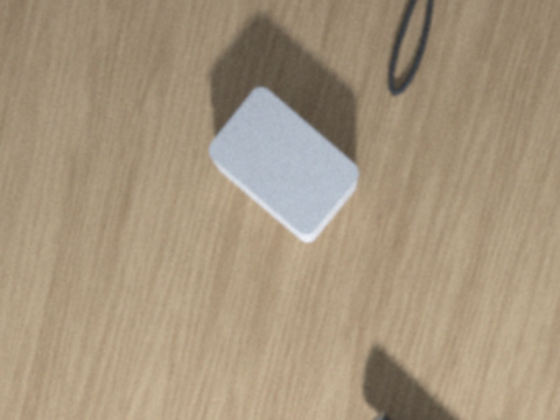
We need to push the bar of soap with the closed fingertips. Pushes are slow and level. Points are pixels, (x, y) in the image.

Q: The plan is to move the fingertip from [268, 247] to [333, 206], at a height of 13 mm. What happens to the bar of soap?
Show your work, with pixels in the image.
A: In the image, it goes mostly right.
The center of mass is at [285, 168].
The push's line passes below the center of mass.
Pushing right, below the center of mass, turns it counterclockwise.
Answer: It slides, and turns counterclockwise by about 35° (seen from above).
